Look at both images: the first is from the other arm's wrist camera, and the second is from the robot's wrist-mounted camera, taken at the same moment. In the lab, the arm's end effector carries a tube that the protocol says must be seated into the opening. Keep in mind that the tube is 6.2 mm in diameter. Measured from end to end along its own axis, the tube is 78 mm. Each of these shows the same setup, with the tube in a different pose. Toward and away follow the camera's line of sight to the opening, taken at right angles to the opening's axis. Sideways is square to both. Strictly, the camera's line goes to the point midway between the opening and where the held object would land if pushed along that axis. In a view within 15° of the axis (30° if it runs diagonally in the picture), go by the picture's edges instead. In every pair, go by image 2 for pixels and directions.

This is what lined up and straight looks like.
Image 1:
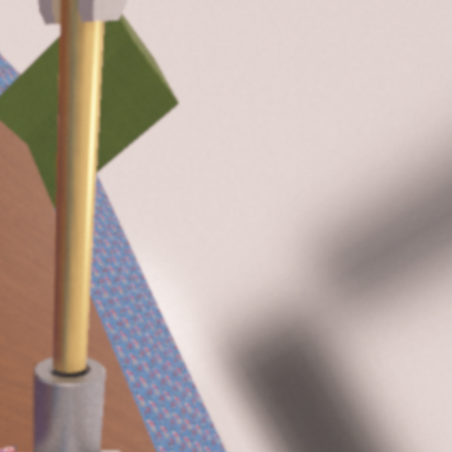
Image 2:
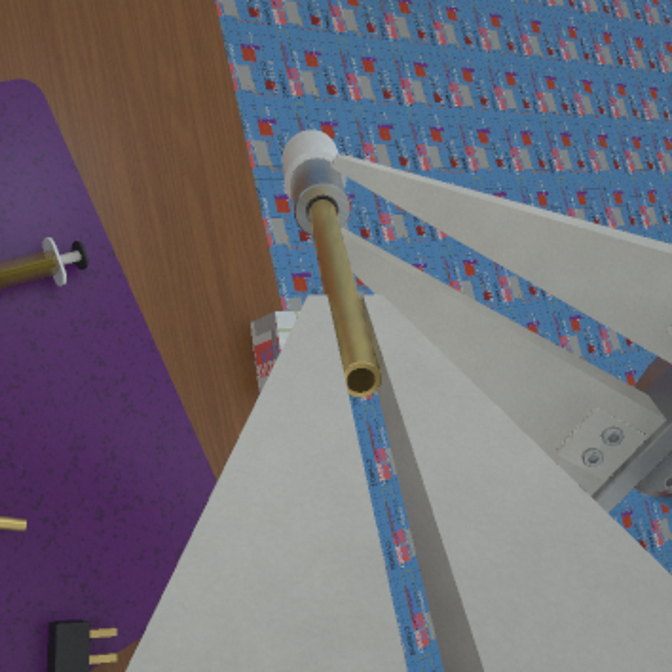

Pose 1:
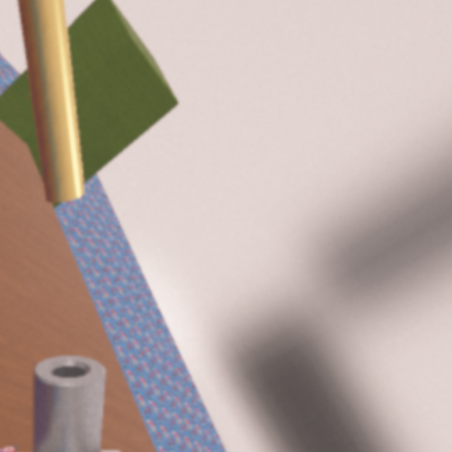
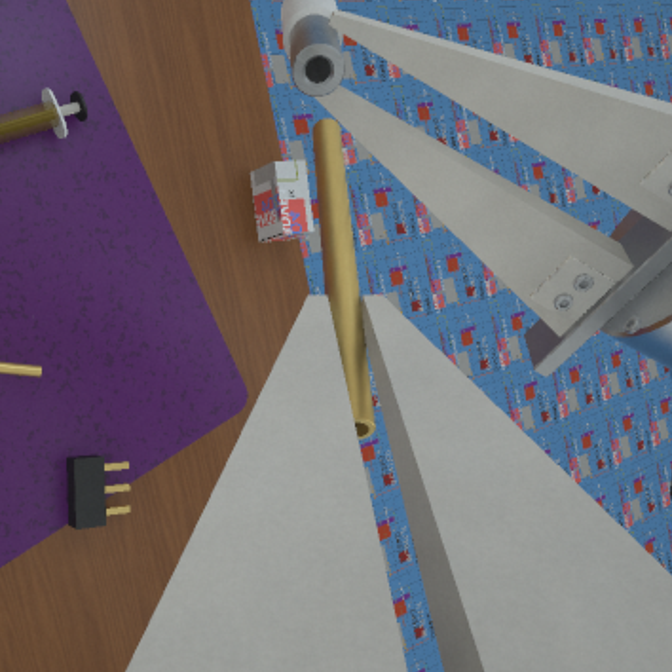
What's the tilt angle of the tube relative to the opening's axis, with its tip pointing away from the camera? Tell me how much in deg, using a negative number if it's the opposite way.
-10.9
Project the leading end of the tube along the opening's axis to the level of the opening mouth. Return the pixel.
[318, 79]
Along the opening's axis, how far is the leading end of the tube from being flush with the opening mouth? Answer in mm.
30.1 mm

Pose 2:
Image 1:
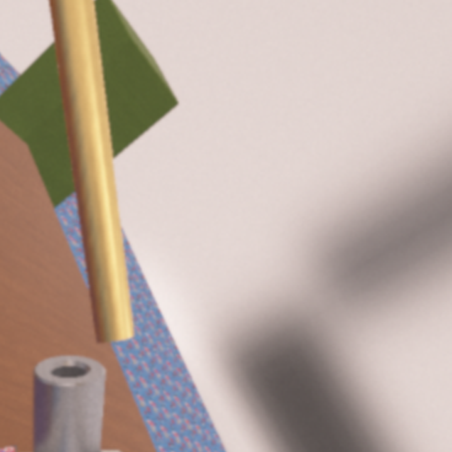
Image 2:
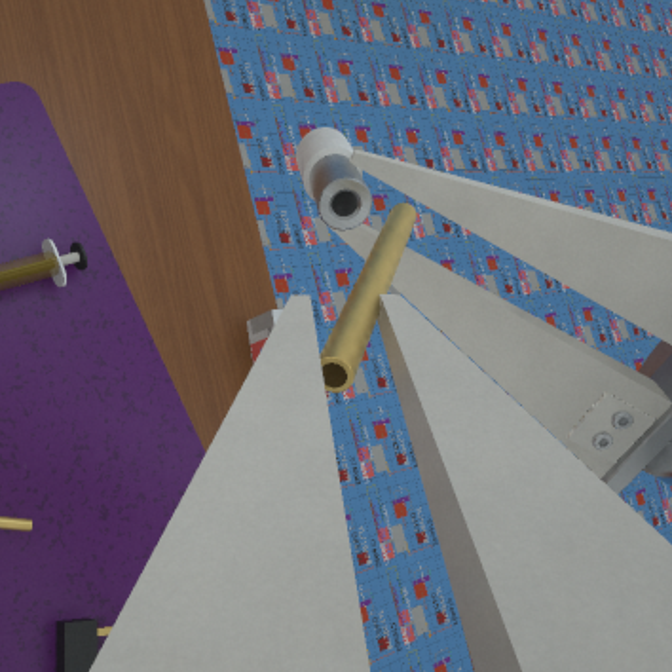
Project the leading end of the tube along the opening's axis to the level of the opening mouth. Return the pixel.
[395, 203]
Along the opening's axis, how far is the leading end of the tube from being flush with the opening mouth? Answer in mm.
9.6 mm

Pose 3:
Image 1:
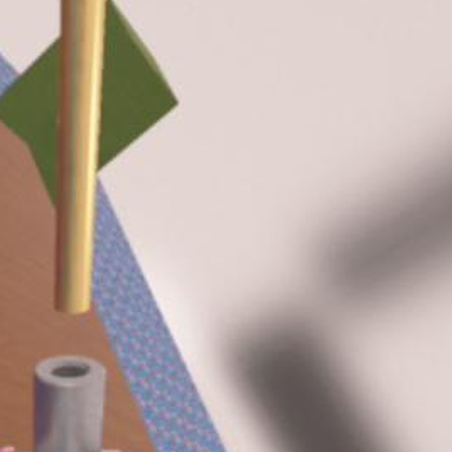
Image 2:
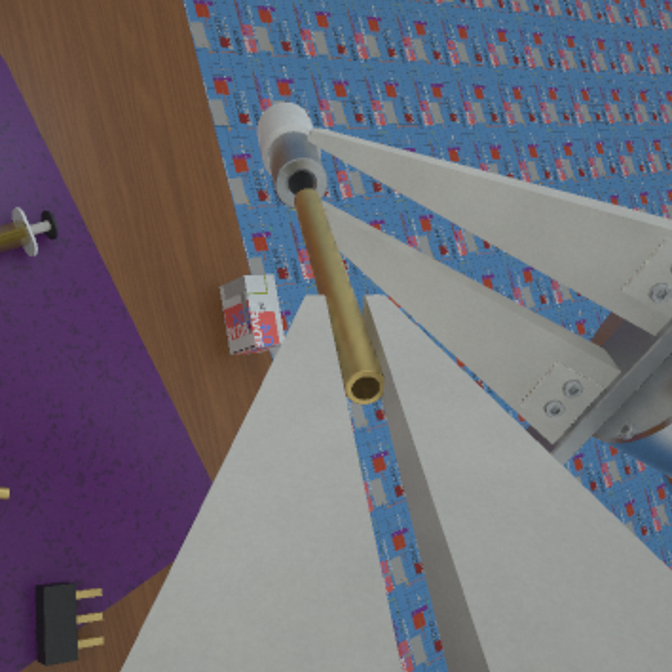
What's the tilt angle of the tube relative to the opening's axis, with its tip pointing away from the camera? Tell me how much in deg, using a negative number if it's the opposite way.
0.0
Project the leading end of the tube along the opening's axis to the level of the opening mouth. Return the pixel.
[301, 184]
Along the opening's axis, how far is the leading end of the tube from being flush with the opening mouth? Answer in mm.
11.6 mm

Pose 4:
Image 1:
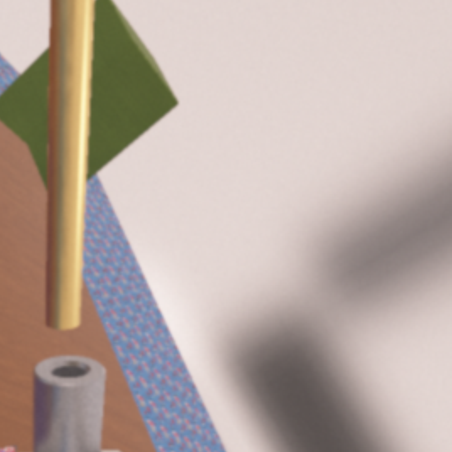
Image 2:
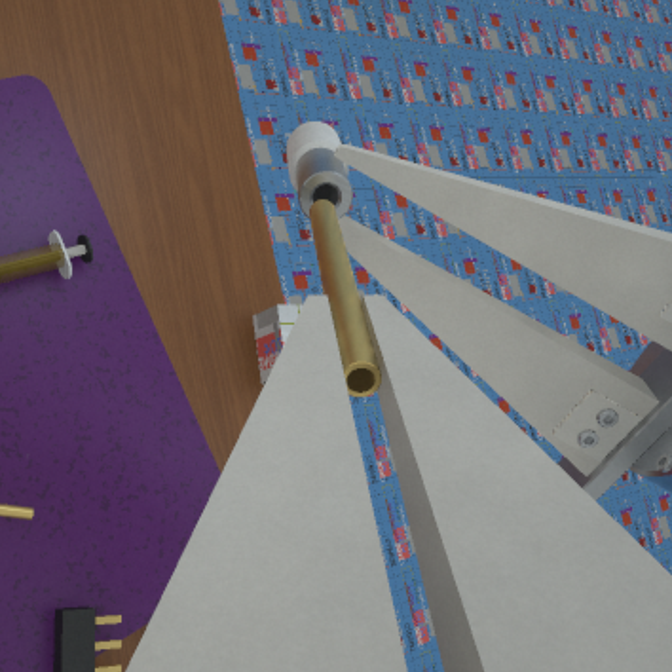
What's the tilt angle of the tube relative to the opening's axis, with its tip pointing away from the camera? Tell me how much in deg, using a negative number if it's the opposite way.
0.0
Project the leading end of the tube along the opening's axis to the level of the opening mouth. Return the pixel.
[319, 201]
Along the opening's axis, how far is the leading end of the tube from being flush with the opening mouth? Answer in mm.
8.5 mm

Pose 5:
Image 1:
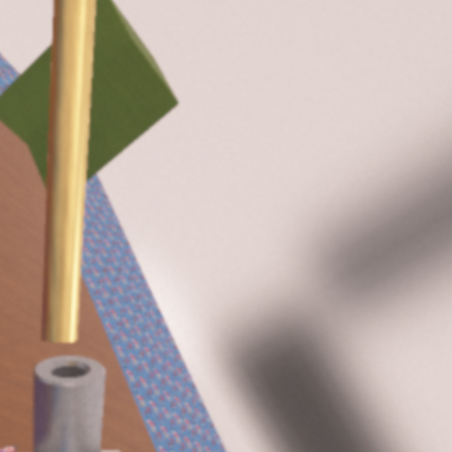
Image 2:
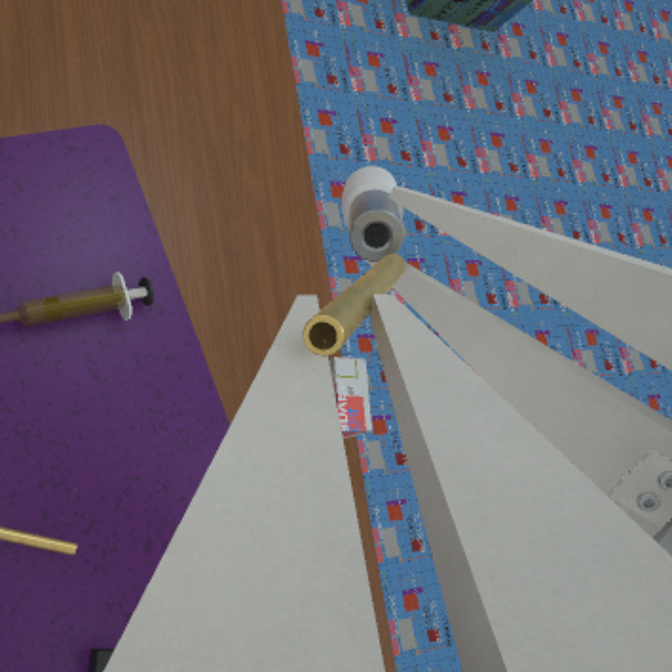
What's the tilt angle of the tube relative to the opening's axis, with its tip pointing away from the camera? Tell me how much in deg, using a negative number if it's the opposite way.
11.9
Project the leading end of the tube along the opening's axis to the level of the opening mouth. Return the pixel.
[390, 257]
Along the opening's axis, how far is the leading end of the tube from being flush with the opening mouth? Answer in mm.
8.0 mm
